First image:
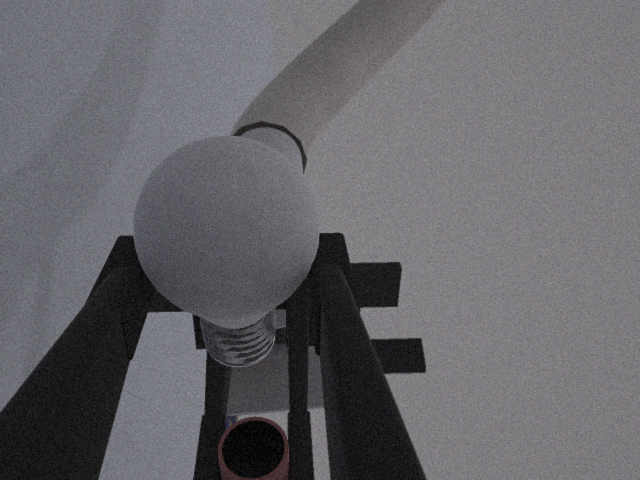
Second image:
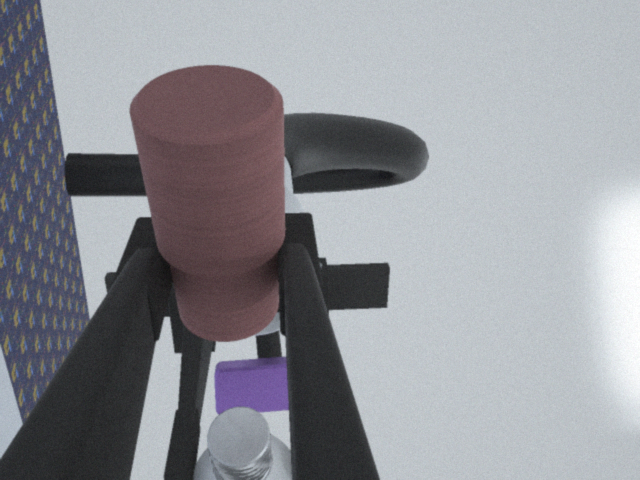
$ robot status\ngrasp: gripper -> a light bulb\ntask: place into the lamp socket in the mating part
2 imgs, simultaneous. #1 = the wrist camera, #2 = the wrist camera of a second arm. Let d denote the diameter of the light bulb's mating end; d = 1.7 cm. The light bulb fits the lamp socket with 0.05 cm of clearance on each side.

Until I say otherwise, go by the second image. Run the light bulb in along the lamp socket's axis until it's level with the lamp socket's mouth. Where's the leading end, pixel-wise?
(223, 308)
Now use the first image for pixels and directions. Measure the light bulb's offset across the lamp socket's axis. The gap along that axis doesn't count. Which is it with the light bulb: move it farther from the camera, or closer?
Move it closer to the camera, 1.6 mm.
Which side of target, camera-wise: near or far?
Far.
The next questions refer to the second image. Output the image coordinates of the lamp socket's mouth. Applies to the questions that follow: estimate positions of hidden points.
(229, 302)
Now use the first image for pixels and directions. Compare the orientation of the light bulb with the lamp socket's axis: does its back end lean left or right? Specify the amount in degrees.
1° left
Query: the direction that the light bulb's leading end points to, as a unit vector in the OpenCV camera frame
[-0.04, 0.67, 0.75]
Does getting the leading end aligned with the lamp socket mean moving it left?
no
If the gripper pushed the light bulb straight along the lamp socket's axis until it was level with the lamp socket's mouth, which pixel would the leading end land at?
(249, 443)
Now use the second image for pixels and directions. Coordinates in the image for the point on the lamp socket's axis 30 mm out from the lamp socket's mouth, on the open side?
(238, 386)
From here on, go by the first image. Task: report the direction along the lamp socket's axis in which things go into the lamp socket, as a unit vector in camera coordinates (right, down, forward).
[-0.04, 0.74, 0.68]
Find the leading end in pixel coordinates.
(240, 337)
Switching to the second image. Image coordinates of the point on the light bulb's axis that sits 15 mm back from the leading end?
(242, 458)
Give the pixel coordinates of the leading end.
(238, 434)
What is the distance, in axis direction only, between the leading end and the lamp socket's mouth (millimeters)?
49.4
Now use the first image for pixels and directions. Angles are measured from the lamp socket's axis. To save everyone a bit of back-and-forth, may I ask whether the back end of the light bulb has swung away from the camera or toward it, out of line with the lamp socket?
Toward
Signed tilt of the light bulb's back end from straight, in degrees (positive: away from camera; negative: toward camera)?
-6°
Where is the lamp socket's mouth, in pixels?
(253, 448)
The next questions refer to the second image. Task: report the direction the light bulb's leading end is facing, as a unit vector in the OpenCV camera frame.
[0.04, -0.67, -0.74]
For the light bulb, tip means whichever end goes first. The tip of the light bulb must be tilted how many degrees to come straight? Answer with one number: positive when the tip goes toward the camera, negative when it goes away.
-6°
